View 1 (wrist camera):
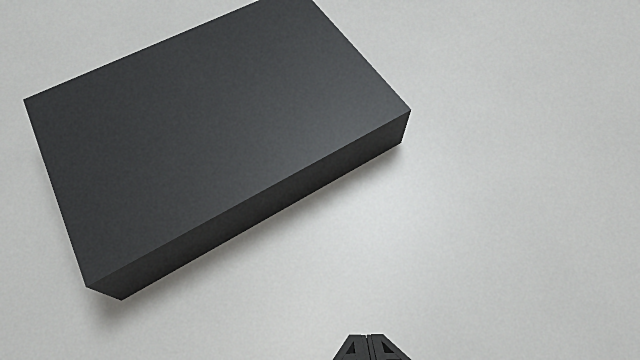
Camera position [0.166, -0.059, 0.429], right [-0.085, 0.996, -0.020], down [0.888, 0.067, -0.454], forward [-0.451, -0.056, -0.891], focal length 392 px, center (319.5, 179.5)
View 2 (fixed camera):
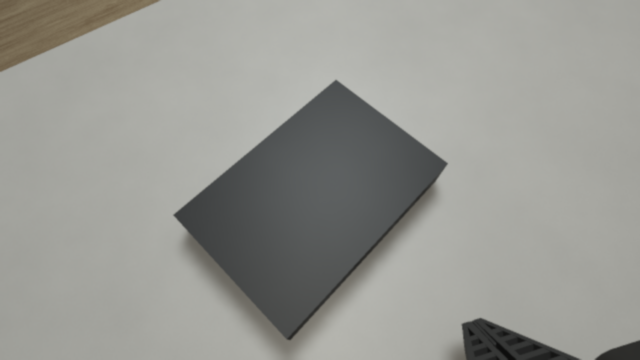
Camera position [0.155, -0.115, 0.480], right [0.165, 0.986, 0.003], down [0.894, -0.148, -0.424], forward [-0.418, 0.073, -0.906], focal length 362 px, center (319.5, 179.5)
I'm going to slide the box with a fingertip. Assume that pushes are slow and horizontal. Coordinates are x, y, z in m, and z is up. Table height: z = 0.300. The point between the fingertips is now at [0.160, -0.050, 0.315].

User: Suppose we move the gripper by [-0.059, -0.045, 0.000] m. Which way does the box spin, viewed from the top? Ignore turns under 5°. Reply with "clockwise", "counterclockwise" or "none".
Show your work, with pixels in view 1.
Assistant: The push goes from [366, 356] to [239, 154].
In view 1, it goes mostly up.
The center of mass is at [220, 122]. Projected to the push's height, it's at [217, 115].
The push's line passes through the center of mass.
Pushing up, through the center of mass, slides it with almost no turn.
Answer: none
